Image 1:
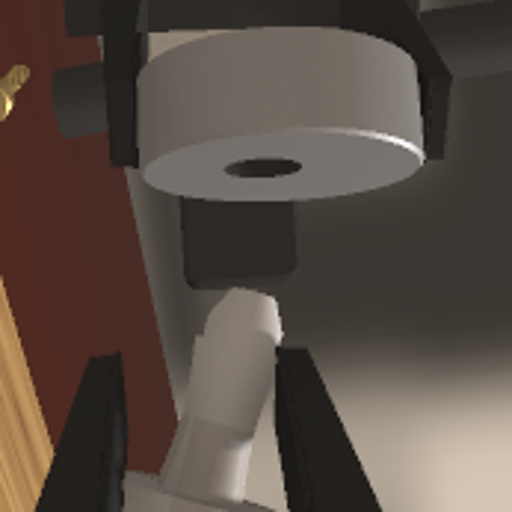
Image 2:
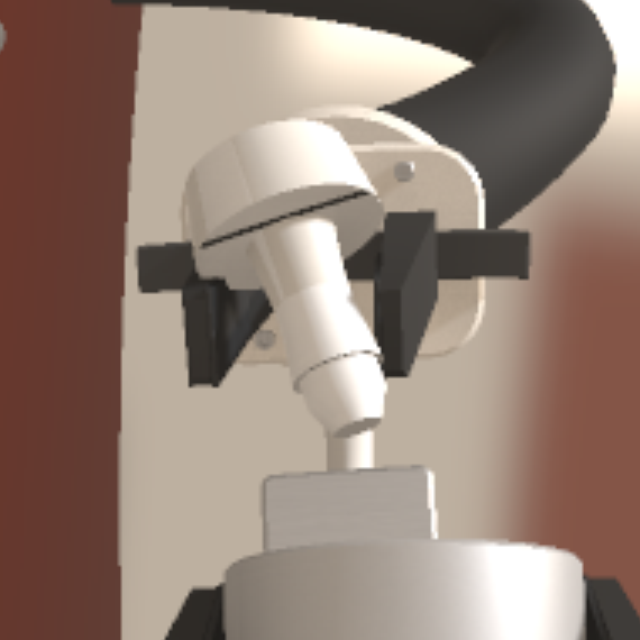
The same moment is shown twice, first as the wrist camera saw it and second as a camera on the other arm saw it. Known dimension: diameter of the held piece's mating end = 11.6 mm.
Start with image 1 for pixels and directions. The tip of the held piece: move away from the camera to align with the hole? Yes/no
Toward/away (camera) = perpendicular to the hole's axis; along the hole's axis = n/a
Yes
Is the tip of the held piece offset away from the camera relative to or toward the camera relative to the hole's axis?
Toward
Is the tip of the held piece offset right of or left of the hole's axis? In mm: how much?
Left, 2.4 mm
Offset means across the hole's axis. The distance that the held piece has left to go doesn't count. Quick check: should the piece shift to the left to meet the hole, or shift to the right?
It should shift to the right.
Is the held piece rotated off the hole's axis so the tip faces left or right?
Right
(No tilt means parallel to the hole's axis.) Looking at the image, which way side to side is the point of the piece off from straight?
Right
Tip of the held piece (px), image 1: (253, 294)
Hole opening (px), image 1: (262, 168)
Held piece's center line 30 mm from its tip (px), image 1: (201, 484)
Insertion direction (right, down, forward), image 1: [-0.04, -1.00, -0.03]
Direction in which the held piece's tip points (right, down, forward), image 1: [0.26, -0.96, -0.01]
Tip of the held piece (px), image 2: (357, 427)
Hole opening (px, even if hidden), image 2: (378, 570)
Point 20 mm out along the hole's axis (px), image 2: (376, 425)
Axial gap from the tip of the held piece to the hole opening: 21.0 mm
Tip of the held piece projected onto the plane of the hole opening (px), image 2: (360, 575)
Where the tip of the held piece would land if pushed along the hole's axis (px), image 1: (247, 161)
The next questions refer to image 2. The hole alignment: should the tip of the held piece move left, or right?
Right
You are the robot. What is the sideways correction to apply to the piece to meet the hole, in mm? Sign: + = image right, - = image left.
+2.5 mm
